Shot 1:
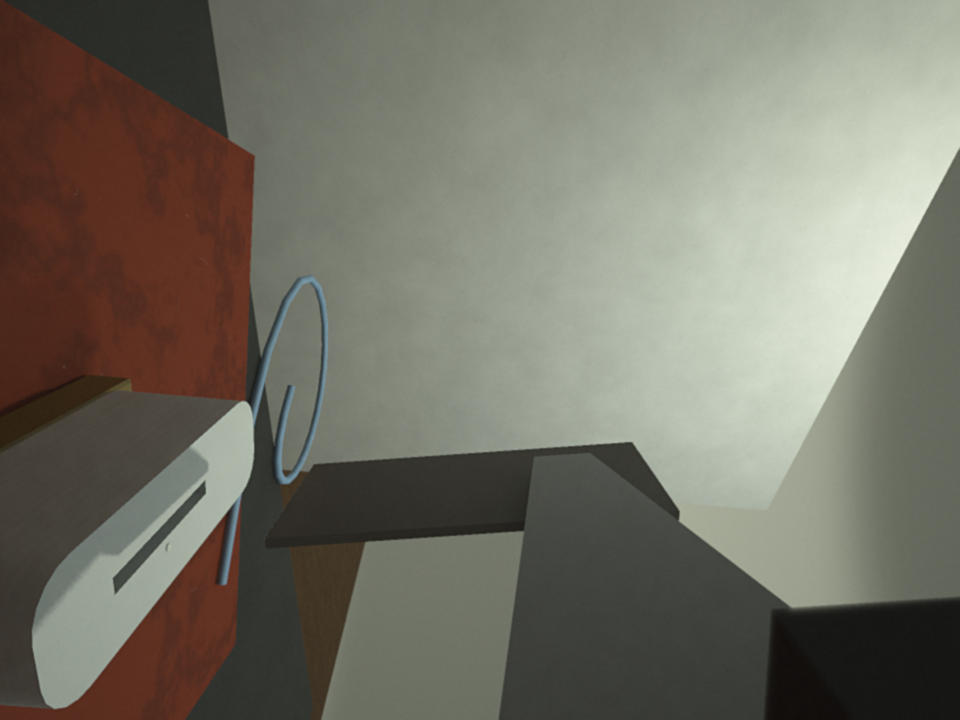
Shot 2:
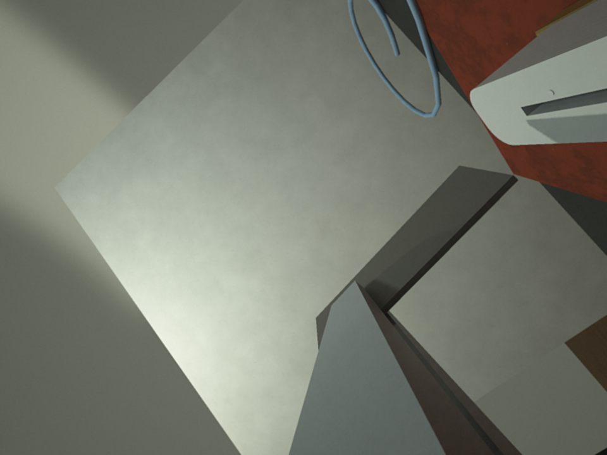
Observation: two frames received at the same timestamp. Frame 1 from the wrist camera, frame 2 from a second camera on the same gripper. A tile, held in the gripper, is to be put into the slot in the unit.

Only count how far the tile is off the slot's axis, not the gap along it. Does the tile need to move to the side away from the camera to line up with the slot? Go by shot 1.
No

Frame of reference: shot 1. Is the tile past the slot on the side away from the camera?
Yes

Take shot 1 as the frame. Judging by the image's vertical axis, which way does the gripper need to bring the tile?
Down

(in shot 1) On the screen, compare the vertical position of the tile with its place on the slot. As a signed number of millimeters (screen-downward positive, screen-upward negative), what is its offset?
-9.0 mm

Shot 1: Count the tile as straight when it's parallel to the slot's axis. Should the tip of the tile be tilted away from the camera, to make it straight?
No

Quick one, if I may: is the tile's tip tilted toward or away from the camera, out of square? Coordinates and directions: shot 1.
Away

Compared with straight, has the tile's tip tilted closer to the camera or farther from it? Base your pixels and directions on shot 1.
Farther from the camera.

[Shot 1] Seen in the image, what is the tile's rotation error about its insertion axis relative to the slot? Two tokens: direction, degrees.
clockwise 3

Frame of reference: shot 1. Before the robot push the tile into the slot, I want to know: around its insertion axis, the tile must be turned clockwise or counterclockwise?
Counterclockwise

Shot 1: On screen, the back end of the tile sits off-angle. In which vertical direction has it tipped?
Up

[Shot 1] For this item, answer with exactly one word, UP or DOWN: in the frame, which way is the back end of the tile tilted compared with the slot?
UP
